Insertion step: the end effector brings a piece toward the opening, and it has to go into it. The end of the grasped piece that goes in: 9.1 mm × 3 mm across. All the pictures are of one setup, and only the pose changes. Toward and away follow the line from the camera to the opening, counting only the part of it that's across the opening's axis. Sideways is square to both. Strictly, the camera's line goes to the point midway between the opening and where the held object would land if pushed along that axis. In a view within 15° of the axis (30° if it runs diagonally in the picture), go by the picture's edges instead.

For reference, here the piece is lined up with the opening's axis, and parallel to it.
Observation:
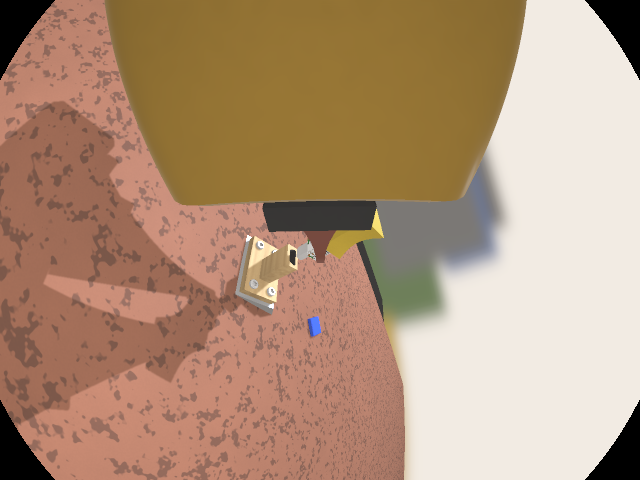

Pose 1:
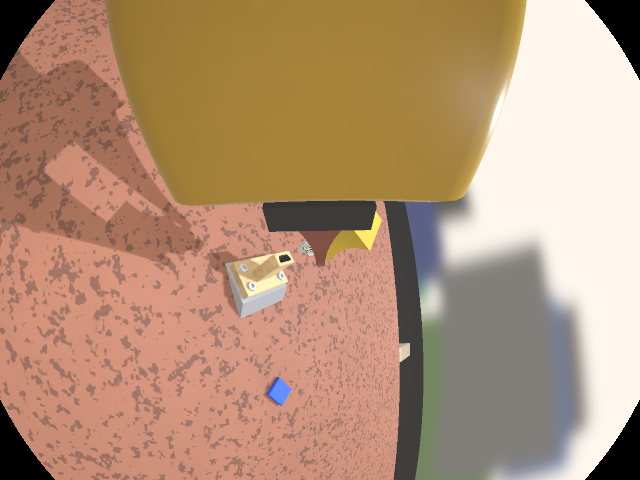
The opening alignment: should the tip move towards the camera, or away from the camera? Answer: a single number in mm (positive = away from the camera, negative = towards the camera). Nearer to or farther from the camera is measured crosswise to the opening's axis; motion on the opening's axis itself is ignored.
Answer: 0
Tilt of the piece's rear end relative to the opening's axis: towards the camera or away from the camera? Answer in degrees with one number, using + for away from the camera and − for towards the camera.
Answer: -18
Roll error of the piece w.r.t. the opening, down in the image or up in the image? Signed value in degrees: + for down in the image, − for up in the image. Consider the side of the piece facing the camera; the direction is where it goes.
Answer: 32
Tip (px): (301, 246)
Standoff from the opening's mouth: 15 mm

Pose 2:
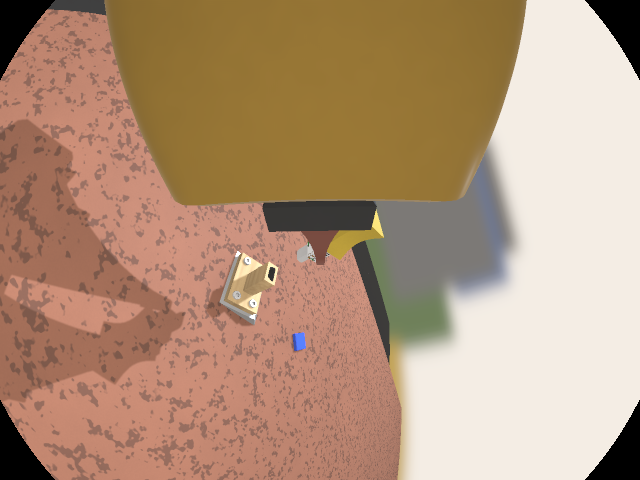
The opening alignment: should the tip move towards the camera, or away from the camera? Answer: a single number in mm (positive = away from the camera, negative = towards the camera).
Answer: 1
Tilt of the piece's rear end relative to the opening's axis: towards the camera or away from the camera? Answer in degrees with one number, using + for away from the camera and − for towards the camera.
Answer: 0
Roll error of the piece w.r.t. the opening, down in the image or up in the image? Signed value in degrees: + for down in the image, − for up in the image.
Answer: 7
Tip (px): (298, 256)
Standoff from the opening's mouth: 27 mm

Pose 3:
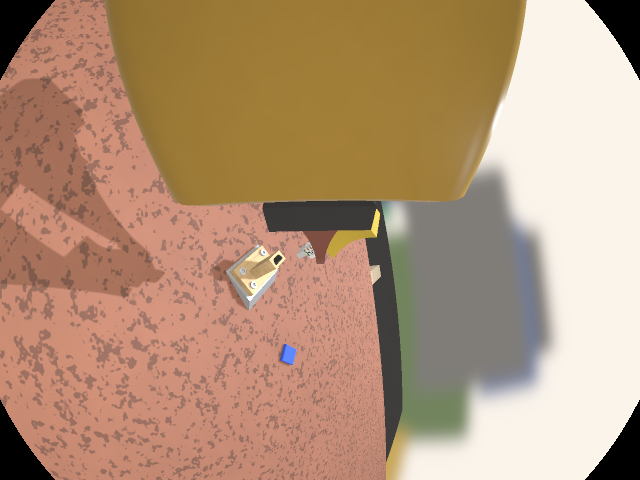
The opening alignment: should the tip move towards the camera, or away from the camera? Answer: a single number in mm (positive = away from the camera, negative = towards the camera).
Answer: 17
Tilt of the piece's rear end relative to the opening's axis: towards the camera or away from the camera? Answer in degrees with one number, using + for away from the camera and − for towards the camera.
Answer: -4
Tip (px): (299, 252)
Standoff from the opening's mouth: 34 mm

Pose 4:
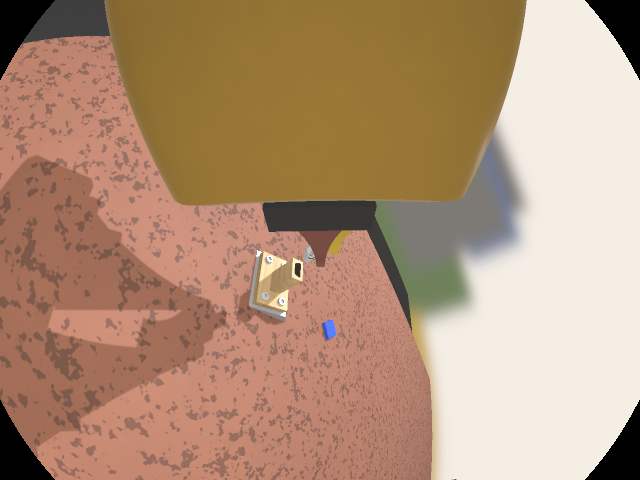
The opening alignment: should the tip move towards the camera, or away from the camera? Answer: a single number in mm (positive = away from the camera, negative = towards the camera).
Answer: 3
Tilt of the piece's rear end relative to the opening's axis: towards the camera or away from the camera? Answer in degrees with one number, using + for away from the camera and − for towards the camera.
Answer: -11
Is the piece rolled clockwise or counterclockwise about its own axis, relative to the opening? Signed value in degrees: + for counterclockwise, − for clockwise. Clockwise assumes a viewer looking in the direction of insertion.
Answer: 0
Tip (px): (305, 257)
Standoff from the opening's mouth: 14 mm

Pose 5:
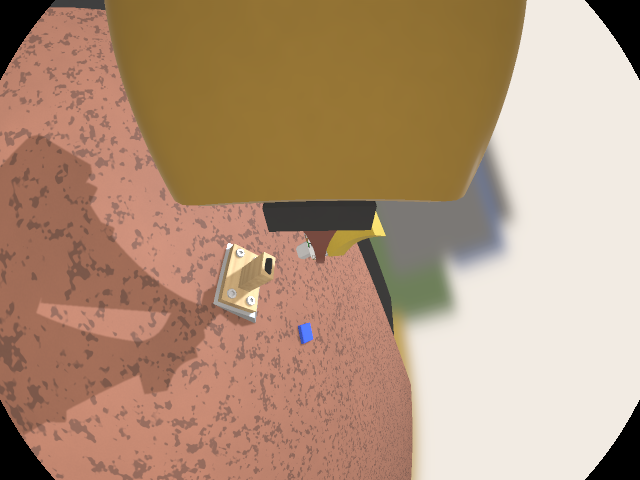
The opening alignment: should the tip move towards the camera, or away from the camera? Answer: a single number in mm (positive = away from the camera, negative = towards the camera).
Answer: -14
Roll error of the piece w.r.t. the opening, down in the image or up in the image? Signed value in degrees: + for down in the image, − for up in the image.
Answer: 28
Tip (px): (298, 253)
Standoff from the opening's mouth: 12 mm

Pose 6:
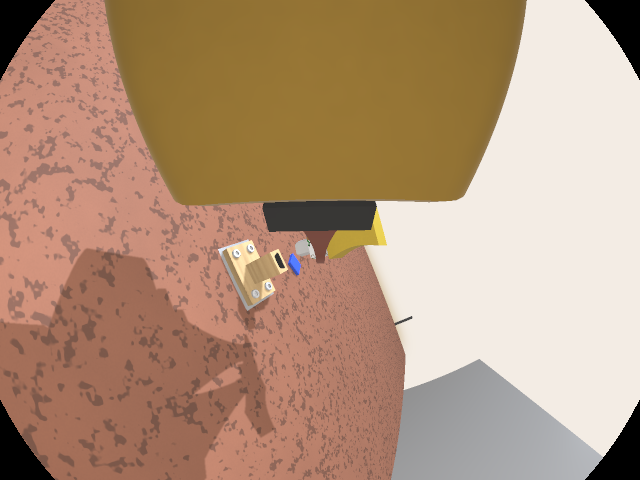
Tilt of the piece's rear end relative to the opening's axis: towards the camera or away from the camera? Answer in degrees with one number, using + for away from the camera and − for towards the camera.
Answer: 0
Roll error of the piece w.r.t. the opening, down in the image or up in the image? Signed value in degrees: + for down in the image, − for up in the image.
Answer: -15
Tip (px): (296, 249)
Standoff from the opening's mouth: 16 mm

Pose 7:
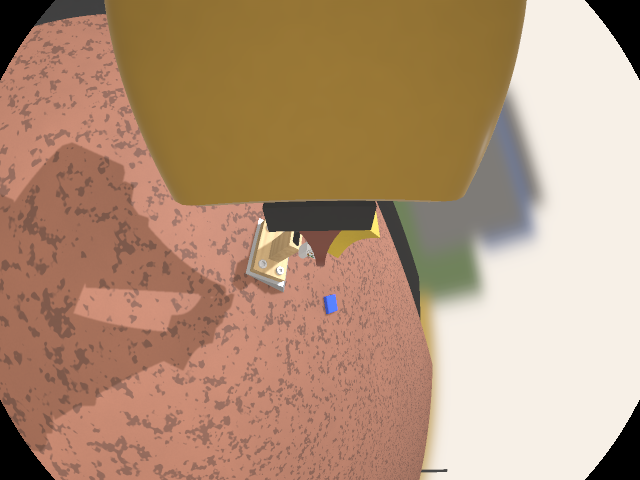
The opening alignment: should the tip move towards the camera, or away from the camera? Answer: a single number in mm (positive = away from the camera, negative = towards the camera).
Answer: 8
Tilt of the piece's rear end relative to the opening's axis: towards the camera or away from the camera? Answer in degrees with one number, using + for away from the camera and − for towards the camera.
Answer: 4
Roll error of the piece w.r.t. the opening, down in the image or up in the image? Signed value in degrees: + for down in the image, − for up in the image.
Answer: -1
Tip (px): (300, 252)
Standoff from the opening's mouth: 5 mm
